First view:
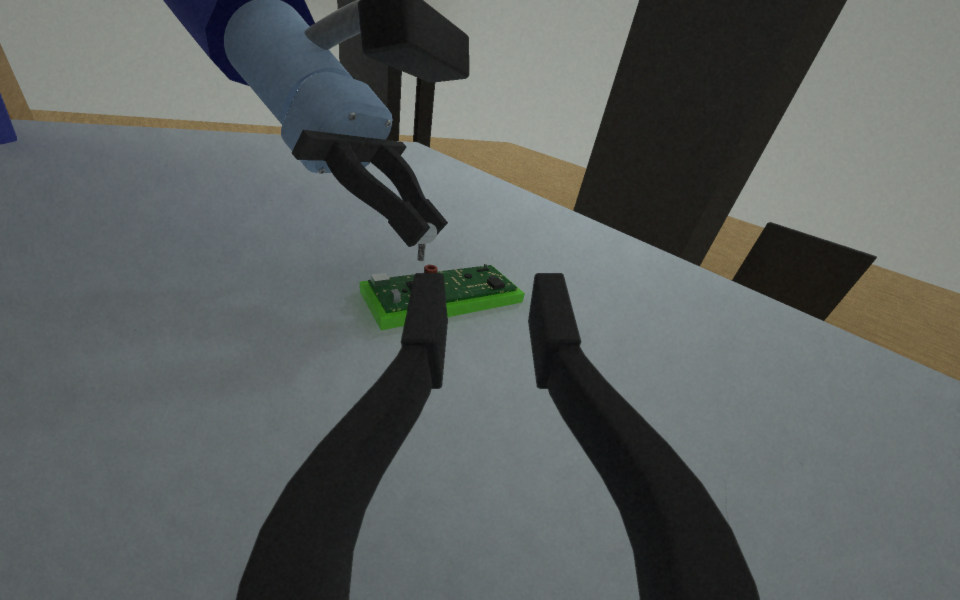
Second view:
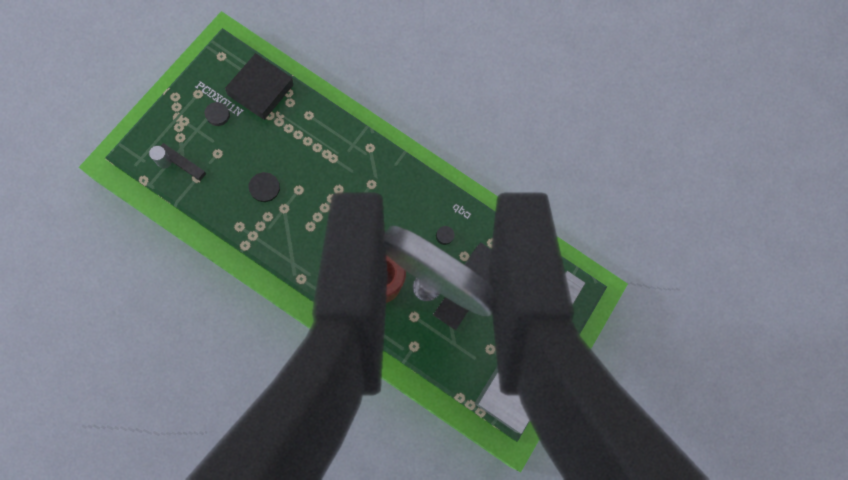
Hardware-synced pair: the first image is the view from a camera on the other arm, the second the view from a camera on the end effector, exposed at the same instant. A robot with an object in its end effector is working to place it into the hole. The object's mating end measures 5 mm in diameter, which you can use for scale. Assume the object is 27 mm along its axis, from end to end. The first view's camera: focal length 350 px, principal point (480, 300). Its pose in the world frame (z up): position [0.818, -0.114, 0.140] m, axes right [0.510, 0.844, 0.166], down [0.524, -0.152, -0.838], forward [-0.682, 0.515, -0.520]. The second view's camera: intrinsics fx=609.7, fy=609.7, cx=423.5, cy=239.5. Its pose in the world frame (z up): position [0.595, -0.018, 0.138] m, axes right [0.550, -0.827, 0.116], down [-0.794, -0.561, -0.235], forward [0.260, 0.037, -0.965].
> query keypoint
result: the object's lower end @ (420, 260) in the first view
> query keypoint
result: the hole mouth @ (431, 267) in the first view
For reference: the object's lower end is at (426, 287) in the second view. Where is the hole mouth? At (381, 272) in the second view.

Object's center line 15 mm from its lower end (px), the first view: (422, 239)
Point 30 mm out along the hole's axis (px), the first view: (435, 228)
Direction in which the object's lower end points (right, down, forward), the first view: [-0.14, 0.86, 0.48]
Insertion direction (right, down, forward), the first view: [-0.17, 0.84, 0.52]
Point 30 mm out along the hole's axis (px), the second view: (391, 234)
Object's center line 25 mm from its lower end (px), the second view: (442, 266)
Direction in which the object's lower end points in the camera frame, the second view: [-0.09, 0.20, 0.98]
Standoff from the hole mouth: 7 mm
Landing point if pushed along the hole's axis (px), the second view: (421, 293)
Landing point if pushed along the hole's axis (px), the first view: (420, 269)
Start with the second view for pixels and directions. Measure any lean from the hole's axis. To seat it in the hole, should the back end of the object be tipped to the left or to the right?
right
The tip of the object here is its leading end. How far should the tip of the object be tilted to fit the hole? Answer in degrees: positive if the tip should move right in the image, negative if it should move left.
-2°
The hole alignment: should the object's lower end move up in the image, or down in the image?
Up
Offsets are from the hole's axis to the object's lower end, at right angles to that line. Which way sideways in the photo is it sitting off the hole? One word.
right
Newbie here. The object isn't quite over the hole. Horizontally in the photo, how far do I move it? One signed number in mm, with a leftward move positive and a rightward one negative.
+8 mm
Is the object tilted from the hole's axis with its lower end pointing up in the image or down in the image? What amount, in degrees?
Up, 2°
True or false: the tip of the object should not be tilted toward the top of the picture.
True
